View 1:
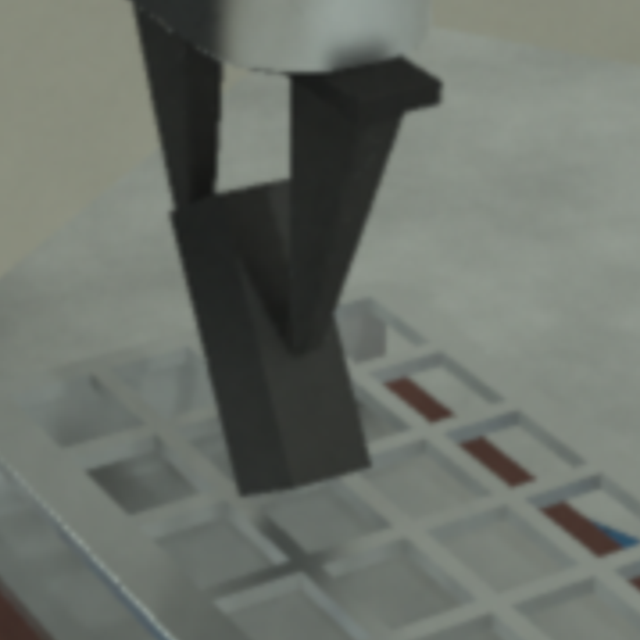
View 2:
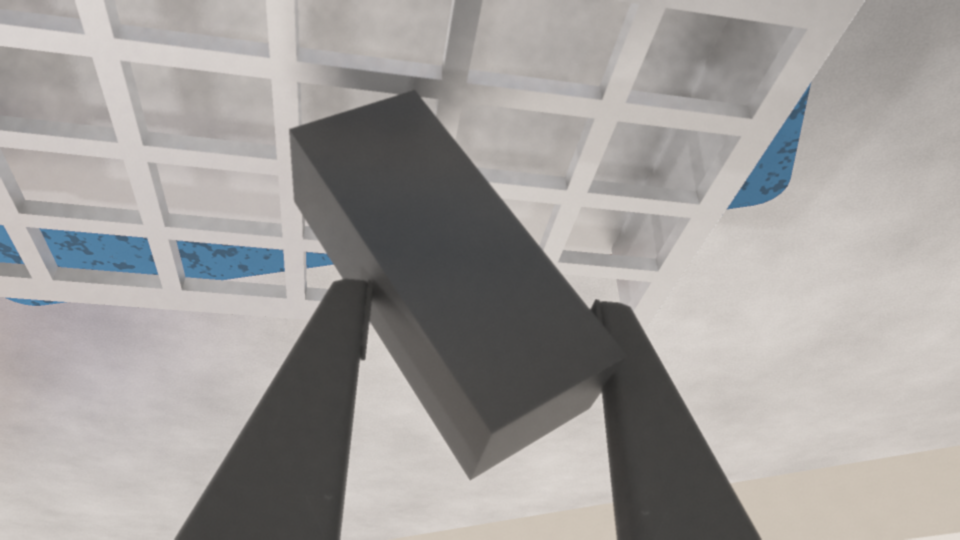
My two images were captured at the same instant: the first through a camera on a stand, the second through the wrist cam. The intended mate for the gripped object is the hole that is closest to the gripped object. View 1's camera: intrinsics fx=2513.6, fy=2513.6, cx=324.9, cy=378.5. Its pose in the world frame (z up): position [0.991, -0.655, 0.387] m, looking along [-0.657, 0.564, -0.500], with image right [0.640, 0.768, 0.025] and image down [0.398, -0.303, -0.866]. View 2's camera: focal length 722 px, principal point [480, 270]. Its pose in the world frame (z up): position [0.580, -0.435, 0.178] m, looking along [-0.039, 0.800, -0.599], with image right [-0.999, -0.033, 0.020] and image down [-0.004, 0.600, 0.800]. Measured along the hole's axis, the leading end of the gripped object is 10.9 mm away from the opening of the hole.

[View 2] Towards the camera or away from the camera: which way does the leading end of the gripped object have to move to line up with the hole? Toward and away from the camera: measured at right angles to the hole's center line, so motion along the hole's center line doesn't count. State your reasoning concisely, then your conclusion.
View 2: tip at [353, 146], hole at [366, 132]
View 1: tip at [305, 482], hole at [318, 510]
Let g be the gap along the axis, d the offset away from view 2's camera, and s the offset to the right in view 2
s ≈ -2.5 mm
In view 2 it looks 3.4 mm out along the axis: 0.68 g + 0.73 d + 0.01 s = 3.4
In view 1 it looks -3.5 mm across the axis (right is positive): 0.86 d - 0.5 s = -3.5
Solving: g = 11.0 mm, d = -5.5 mm
Answer: away

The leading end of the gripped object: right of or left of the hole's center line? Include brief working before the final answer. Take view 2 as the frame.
Tip at [353, 146], hole at [366, 132]
Gap along the axis ≈ 10.9 mm
Pushed straight in, it lands at [357, 112]
Its miss has a component of 11.2 px left
Scale that way ≈ 4.5 px/mm
Offset = 11.2 / 4.5 = 2.5 mm
Answer: left

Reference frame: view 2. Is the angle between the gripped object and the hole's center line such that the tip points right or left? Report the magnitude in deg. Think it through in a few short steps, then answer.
Tip at [353, 146]
50 mm back along its center line: [480, 326]
If it were straight, that would be at [328, 349]
The difference has a component of 150.9 px right
At about 5.58 px/mm, that's 150.9 / 5.58 = 27.0 mm
Its tail end leans asin(27.0 / 50) = 33° that way, so its tip points left
Answer: left, 33°

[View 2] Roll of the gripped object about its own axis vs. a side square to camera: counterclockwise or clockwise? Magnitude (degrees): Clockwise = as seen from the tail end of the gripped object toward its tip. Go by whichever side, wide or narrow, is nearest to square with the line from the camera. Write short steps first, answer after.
Across its tip, its midline runs from [291, 167] to [410, 127]
Square to the camera, that would run from [298, 184] to [407, 109]
So it's rolled about 25° clockwise
Answer: clockwise, 25°
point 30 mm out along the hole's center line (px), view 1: [321, 404]
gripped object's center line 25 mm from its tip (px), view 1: [280, 381]
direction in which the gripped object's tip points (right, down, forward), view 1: [0.24, 0.97, 0.01]
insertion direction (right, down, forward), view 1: [-0.03, 0.87, 0.50]
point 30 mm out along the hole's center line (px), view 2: [355, 232]
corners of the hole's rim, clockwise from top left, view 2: [297, 82], [438, 99], [426, 175], [300, 162]
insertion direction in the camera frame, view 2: [-0.02, -0.80, 0.60]
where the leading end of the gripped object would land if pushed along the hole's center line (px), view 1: [304, 520]

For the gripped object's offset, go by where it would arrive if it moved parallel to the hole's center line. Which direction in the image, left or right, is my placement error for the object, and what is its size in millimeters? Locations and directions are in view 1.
Left, 3.5 mm

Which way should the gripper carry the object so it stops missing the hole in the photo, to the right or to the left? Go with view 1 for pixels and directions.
It should carry it to the right.

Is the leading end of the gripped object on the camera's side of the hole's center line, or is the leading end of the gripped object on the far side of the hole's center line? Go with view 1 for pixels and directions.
camera's side

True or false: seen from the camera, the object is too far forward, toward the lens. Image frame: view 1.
True
